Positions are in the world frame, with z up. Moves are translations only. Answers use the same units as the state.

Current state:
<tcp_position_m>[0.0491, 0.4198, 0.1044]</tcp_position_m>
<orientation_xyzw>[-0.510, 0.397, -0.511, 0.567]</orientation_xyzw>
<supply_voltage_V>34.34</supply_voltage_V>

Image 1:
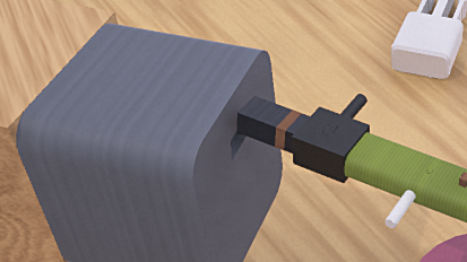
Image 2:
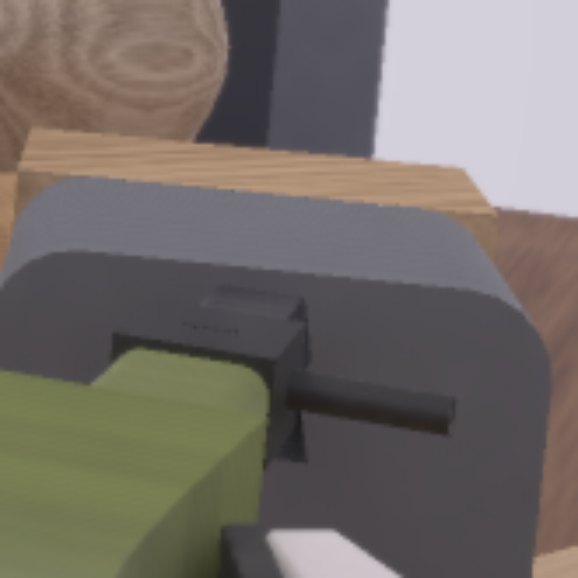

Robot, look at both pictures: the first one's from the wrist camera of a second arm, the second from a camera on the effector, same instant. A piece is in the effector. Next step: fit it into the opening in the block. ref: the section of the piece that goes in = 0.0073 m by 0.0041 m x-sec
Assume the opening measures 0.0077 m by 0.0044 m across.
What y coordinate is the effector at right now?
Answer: 0.4198
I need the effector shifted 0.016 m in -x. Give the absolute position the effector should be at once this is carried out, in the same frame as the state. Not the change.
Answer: [0.0331, 0.4198, 0.1044]
